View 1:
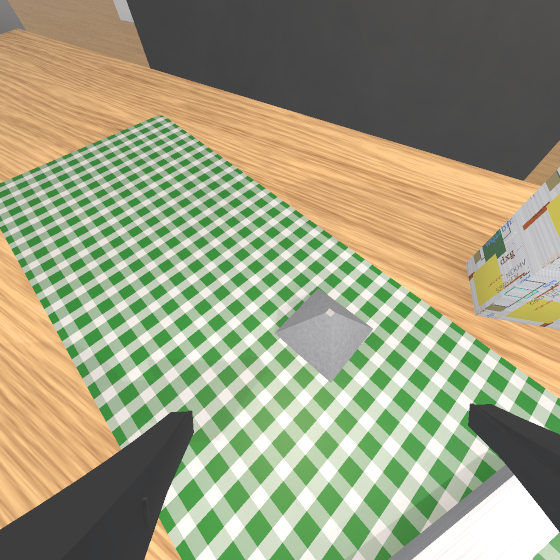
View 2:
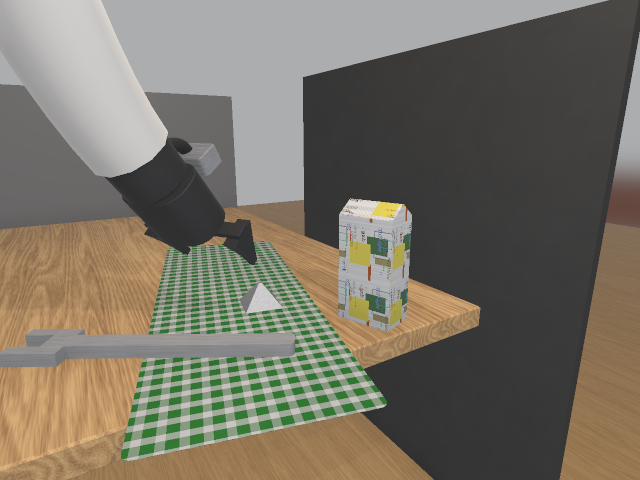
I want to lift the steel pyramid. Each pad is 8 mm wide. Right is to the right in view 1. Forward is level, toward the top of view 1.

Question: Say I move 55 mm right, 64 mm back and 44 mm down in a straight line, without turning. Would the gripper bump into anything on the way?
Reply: No.
